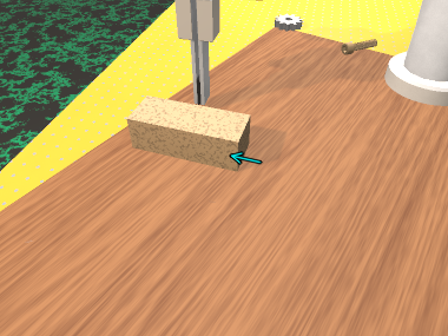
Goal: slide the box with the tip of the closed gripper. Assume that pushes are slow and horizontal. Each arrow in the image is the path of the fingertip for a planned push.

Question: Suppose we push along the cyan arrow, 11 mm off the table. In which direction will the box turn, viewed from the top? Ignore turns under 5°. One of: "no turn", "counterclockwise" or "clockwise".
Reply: no turn
